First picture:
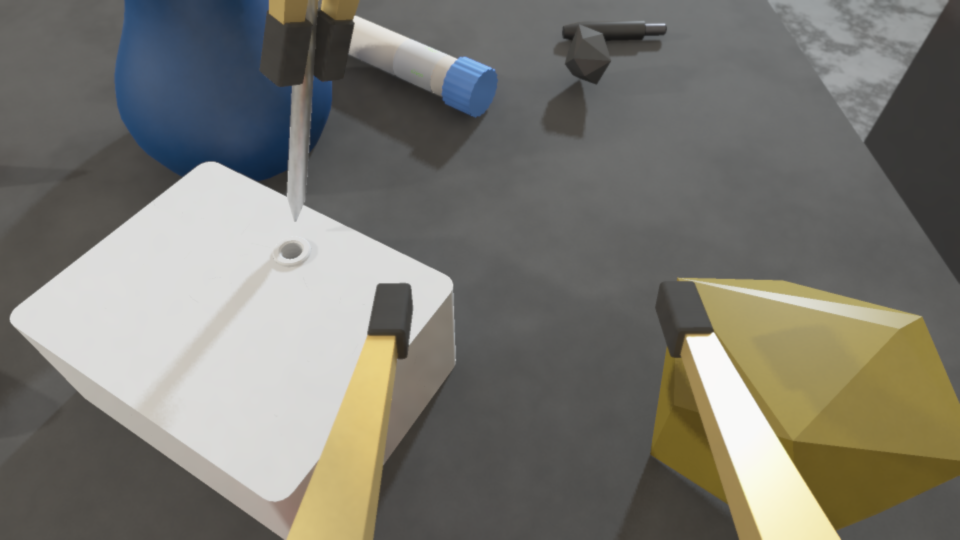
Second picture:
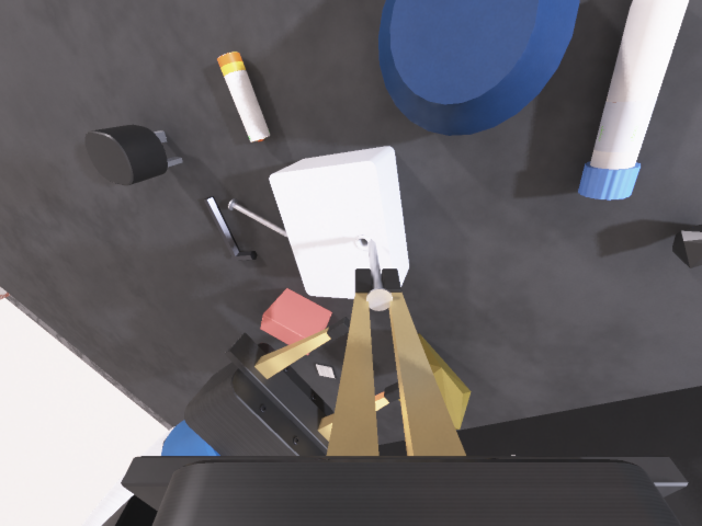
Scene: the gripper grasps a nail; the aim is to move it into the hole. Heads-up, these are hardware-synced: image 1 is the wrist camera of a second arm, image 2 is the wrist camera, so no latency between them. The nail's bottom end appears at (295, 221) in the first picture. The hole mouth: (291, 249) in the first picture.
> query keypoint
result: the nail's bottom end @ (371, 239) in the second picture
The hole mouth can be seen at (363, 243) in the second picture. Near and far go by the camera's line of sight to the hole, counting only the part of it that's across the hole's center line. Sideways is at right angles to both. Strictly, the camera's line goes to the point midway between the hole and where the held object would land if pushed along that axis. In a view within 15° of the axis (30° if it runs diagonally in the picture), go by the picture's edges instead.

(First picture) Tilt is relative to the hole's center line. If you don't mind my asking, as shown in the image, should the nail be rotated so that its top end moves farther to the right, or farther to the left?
Its top end should move 17° farther to the left.

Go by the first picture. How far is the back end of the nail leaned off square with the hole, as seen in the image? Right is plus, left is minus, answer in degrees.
17°

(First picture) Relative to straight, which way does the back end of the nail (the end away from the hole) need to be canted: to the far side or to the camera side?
Camera side

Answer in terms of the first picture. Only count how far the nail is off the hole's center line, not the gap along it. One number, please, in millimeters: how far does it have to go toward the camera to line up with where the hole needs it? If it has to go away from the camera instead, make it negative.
+7 mm

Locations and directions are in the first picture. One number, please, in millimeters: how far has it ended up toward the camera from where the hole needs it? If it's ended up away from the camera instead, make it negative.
-7 mm
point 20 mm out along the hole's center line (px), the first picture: (273, 197)
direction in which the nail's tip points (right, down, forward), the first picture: [-0.20, 0.83, 0.53]
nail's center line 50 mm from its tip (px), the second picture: (377, 285)
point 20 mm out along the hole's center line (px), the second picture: (351, 259)
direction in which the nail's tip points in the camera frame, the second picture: [0.00, -0.47, 0.88]
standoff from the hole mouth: 3 mm
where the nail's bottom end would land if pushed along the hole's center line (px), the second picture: (372, 237)
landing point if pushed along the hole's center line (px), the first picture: (297, 228)

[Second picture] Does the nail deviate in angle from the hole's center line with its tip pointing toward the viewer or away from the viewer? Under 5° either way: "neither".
away

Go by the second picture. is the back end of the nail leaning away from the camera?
no
